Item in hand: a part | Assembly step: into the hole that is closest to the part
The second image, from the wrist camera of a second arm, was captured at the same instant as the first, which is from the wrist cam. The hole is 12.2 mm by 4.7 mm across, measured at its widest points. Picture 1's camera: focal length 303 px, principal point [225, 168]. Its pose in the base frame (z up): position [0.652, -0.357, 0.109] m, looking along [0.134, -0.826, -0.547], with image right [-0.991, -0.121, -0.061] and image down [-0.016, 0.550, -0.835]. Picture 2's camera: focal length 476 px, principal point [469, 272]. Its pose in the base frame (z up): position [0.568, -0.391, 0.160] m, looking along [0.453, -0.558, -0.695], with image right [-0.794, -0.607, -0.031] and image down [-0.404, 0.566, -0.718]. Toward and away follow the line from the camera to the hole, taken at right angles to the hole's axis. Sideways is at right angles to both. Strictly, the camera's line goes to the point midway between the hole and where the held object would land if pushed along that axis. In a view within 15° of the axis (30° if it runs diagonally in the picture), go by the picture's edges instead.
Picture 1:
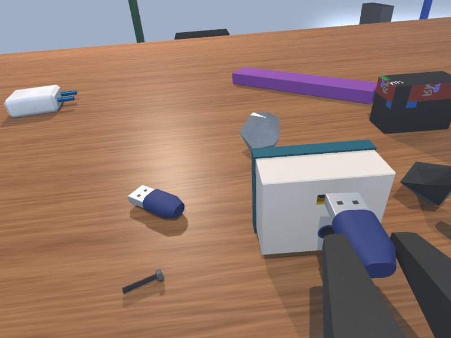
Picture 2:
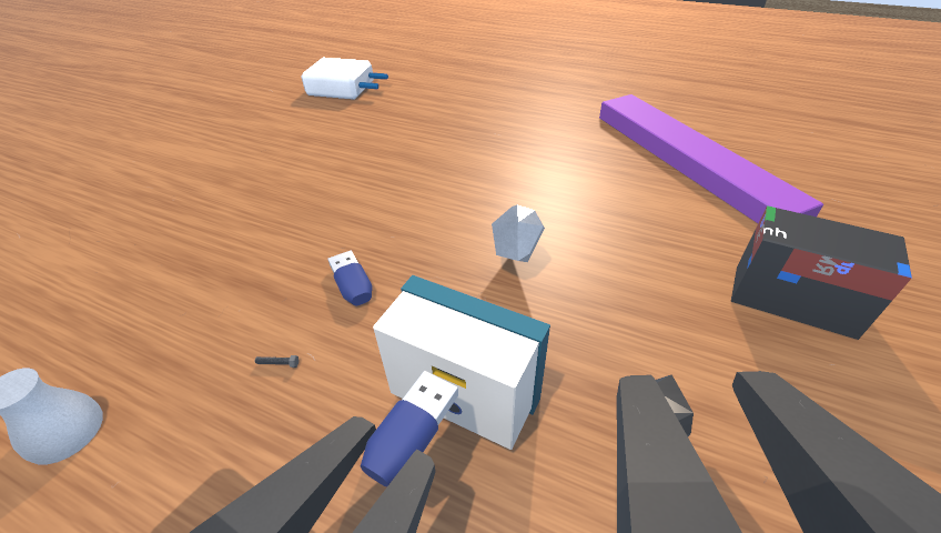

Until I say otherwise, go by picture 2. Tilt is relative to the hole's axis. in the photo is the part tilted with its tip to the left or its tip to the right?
right

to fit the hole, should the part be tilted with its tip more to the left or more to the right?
left

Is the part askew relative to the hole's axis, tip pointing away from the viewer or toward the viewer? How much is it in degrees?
1° toward

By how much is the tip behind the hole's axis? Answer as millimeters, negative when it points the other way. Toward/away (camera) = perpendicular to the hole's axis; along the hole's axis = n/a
-4.6

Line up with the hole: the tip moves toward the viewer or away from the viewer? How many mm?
4.6 mm away

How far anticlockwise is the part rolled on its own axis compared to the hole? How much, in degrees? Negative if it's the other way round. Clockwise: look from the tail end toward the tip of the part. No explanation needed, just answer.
-1

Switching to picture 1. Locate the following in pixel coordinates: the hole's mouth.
[332, 198]

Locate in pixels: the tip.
[341, 197]

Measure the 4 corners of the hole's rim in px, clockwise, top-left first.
[317, 195], [349, 192], [347, 202], [316, 204]

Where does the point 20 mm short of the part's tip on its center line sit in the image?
[362, 238]

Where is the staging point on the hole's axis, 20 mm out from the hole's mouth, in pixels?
[353, 236]

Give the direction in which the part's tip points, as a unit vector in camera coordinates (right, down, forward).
[0.00, -0.55, 0.84]

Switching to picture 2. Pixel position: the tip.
[441, 382]

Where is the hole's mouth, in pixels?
[448, 377]

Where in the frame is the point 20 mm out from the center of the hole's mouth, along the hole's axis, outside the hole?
[414, 430]

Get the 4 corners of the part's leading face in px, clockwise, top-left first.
[424, 369], [458, 386], [459, 395], [425, 378]

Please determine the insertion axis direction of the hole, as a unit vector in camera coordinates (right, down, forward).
[0.46, -0.63, 0.63]

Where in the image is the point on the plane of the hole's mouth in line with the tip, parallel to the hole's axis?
[449, 369]

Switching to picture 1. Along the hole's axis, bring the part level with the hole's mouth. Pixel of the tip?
[336, 189]

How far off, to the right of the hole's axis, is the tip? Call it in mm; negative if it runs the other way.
2.9

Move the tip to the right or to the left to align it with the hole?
left
